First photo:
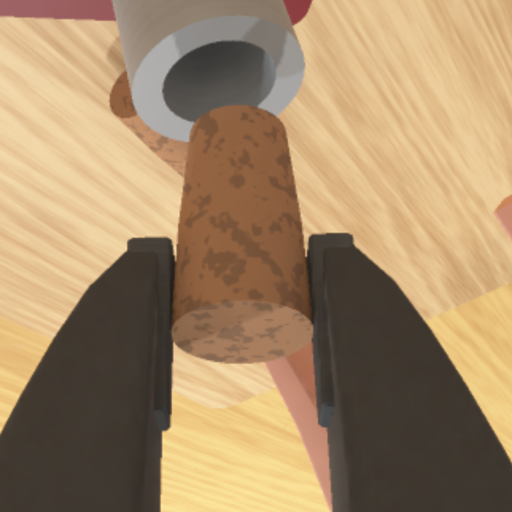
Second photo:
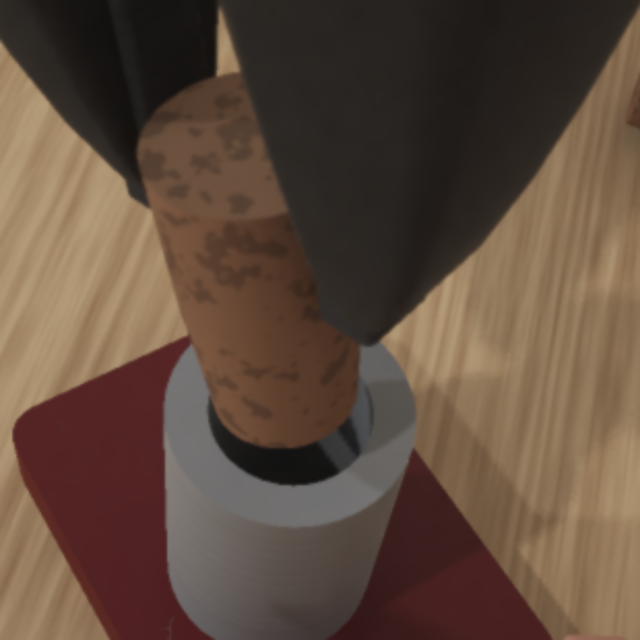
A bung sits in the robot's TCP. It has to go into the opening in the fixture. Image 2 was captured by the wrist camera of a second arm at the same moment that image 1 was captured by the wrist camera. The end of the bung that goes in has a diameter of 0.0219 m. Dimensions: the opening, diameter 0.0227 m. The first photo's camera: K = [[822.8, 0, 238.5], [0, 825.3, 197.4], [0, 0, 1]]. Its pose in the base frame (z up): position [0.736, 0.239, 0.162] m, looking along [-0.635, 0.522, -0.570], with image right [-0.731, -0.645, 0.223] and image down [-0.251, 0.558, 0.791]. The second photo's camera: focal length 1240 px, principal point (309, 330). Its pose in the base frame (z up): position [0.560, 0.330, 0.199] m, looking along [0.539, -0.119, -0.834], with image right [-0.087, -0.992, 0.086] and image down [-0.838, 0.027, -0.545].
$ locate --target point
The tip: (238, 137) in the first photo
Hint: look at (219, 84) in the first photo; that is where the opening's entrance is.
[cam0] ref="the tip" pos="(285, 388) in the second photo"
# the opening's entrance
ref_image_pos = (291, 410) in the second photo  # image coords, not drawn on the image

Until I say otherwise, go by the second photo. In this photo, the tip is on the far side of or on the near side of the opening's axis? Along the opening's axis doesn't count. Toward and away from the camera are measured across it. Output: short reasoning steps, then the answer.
The second photo: tip at (285, 388), opening at (291, 410)
The first photo: tip at (238, 137), opening at (219, 84)
Let g be the gap along the axis, d the offset away from the second photo's camera, and s the offset to the right in the second photo
s ≈ -1.1 mm
In the second photo it looks 2.6 mm out along the axis: 0.5 g + 0.87 d + 0.01 s = 2.6
In the first photo it looks 10.6 mm out along the axis: 0.74 g - 0.6 d - 0.3 s = 10.6
Solving: g = 11.1 mm, d = -3.4 mm
=> near side
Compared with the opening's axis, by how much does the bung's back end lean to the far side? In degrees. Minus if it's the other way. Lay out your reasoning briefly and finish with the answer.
Tip at (285, 388)
30 mm back along its center line: (261, 218)
If it were straight, that would be at (304, 247)
The difference has a component of 25.3 px to the far side
At about 7.35 px/mm, that's 25.3 / 7.35 = 3.4 mm
Its back end leans asin(3.4 / 30) = 7° that way, so its tip points to the near side
=> 7
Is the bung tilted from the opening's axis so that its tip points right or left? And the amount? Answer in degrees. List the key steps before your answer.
Tip at (285, 388)
30 mm back along its center line: (261, 218)
If it were straight, that would be at (304, 247)
The difference has a component of 47.7 px left
At about 9.27 px/mm, that's 47.7 / 9.27 = 5.1 mm
Its back end leans asin(5.1 / 30) = 10° that way, so its tip points right
=> 10° right
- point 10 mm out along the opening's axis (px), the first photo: (231, 122)
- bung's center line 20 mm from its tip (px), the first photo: (240, 225)
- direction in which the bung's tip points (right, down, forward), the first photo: [-0.02, -0.82, 0.57]
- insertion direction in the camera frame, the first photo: [-0.22, -0.79, 0.57]
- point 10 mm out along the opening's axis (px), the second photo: (296, 372)
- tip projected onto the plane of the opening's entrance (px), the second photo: (279, 430)
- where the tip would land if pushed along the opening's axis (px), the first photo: (225, 95)
